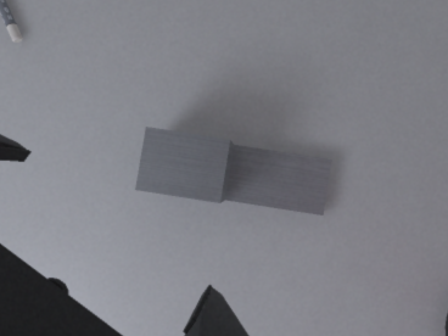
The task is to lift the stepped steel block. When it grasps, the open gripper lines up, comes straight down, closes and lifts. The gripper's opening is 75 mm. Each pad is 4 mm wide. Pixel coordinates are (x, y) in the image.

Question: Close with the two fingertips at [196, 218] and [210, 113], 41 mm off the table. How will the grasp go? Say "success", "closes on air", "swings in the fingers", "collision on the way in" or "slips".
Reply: success
